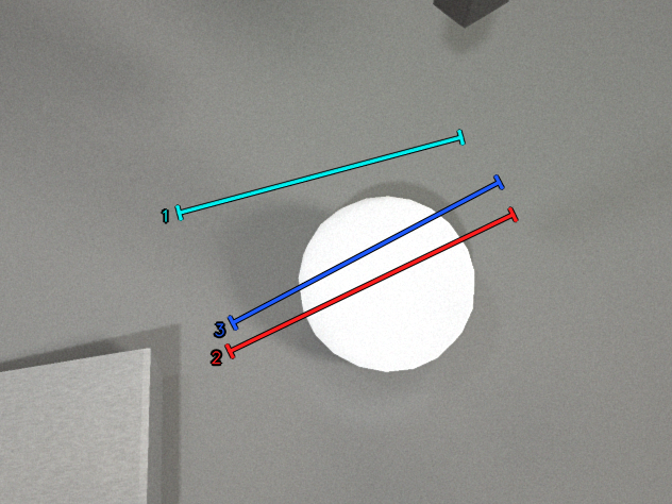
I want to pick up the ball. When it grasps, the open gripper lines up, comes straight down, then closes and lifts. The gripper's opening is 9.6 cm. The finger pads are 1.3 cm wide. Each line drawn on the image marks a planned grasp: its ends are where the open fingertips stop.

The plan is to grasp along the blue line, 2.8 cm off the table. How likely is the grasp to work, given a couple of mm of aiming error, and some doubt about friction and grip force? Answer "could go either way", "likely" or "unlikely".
likely
